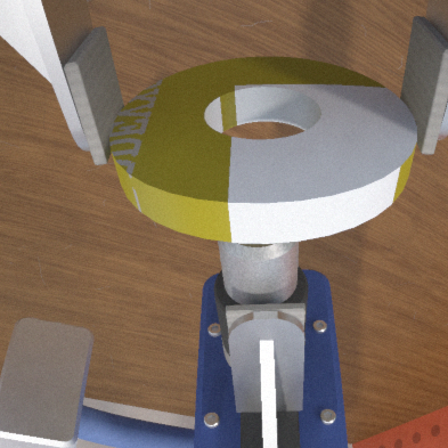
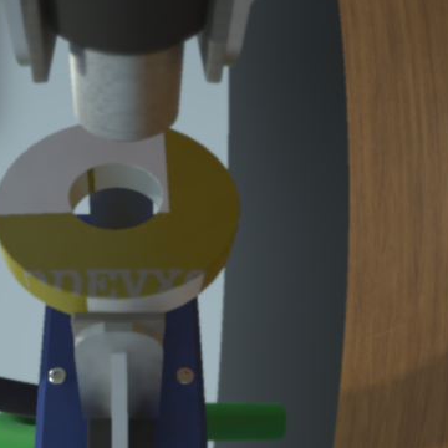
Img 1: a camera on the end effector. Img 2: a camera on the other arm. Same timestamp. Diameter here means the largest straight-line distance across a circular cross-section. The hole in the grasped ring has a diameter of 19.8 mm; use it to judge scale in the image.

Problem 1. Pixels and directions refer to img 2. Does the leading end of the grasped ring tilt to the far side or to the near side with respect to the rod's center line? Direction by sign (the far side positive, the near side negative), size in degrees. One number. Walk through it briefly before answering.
Leading end at (115, 194)
10 mm back along its center line: (116, 225)
If it were straight, that would be at (116, 225)
The difference has a component of 0.2 px to the far side
At about 3.33 px/mm, that's 0.2 / 3.33 = 0.1 mm
Its tail end leans asin(0.1 / 10) = 1° that way, so its leading end points to the near side
Final answer: -1
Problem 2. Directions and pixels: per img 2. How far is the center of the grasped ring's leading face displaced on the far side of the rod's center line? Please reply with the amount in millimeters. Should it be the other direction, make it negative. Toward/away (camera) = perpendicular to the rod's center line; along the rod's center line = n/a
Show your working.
Img 2: leading end at (115, 194), rod at (126, 117)
Img 1: leading end at (263, 147), rod at (257, 225)
Let g be the gap along the axis, d the offset away from img 2's camera, and s the offset to the right in img 2
s ≈ -2.3 mm
In img 2 it looks 16.3 mm out along the axis: 0.8 g - 0.61 d - 0.01 s = 16.3
In img 1 it looks 1.8 mm across the axis (right is positive): 1.0 d + 0.04 s = 1.8
Solving: g = 21.8 mm, d = 1.9 mm
Final answer: 1.9
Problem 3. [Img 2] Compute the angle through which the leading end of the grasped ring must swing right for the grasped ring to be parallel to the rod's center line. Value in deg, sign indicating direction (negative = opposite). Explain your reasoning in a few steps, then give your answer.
Leading end at (115, 194)
10 mm back along its center line: (116, 225)
If it were straight, that would be at (116, 225)
The difference has a component of 0.1 px right
At about 4.46 px/mm, that's 0.1 / 4.46 = 0.0 mm
Its tail end leans asin(0.0 / 10) = 0° that way
Final answer: 0
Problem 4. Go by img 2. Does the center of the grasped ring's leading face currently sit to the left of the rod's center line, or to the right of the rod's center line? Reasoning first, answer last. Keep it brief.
Leading end at (115, 194), rod at (126, 117)
Gap along the axis ≈ 21.9 mm
Pushed straight on, it lands at (113, 111)
Its miss has a component of 13.2 px left
Scale that way ≈ 5.66 px/mm
Offset = 13.2 / 5.66 = 2.3 mm
Final answer: left
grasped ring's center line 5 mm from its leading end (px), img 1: (263, 124)
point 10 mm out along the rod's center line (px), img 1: (255, 189)
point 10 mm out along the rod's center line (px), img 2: (126, 158)
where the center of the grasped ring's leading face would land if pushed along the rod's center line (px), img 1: (266, 232)
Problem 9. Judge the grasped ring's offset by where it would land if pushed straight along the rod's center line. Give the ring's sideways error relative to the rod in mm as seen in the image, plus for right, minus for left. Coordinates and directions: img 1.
+1.8 mm
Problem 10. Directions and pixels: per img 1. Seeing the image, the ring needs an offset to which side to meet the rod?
The left
